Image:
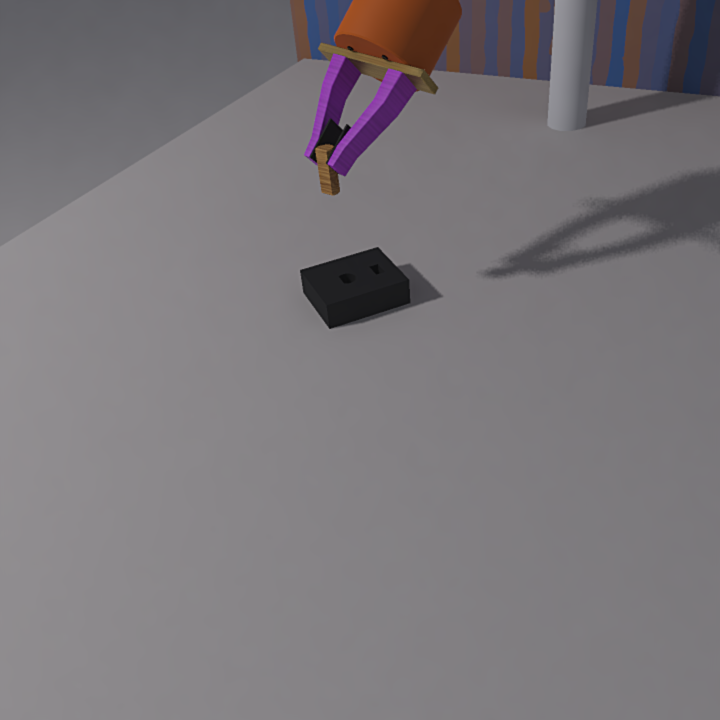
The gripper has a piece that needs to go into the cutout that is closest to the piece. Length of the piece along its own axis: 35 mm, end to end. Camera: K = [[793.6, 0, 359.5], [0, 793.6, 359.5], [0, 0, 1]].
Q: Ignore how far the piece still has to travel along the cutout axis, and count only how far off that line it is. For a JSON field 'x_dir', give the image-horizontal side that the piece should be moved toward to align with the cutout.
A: right
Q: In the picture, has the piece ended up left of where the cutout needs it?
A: Yes
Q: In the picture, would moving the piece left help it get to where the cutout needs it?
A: No
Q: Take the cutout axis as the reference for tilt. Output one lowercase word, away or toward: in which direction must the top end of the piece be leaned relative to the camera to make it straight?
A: toward
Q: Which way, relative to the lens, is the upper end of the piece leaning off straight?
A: Away from the lens
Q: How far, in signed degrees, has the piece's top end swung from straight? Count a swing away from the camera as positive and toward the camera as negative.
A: +5°
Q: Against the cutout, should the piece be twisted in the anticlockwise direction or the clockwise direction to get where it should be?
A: clockwise
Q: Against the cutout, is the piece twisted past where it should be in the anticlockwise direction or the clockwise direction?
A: anticlockwise
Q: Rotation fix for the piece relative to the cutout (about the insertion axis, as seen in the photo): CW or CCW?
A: CW
